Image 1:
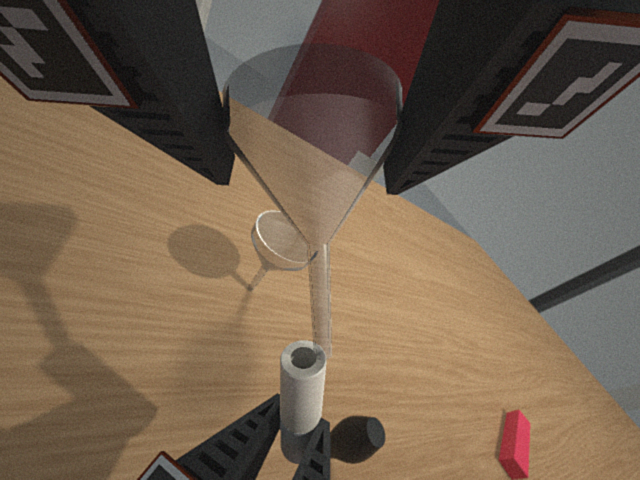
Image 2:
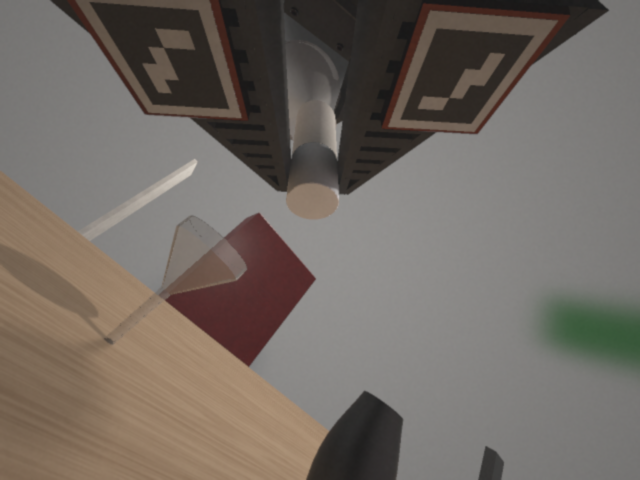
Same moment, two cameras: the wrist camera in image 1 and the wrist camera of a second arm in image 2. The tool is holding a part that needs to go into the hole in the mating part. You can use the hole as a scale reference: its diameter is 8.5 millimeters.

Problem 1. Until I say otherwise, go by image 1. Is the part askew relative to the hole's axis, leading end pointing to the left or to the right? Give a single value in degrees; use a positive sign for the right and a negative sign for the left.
6
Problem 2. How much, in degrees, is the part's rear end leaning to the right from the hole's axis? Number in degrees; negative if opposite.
-6
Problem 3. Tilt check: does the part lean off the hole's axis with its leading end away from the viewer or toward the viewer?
toward
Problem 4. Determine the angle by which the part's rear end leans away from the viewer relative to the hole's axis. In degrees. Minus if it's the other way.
20
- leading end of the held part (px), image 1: (322, 355)
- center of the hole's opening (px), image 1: (303, 357)
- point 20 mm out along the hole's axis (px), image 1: (305, 306)
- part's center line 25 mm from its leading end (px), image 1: (319, 277)
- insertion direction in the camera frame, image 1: [-0.06, 0.93, 0.37]
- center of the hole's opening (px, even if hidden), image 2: (315, 119)
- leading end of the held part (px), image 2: (329, 125)
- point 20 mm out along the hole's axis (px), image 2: (316, 95)
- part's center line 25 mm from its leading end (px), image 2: (315, 111)
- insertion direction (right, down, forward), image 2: [-0.01, 0.83, -0.56]
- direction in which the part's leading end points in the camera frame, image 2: [0.24, 0.63, -0.74]
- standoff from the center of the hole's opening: 1.2 mm
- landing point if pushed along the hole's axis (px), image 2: (329, 127)
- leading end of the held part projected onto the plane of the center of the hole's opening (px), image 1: (322, 358)
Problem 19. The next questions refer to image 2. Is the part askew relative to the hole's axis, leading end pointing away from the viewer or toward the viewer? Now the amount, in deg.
15° toward
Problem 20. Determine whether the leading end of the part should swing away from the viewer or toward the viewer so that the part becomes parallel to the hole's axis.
away
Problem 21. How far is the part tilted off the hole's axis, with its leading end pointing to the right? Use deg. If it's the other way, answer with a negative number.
15
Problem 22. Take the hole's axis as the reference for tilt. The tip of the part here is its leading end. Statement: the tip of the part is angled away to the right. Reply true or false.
true
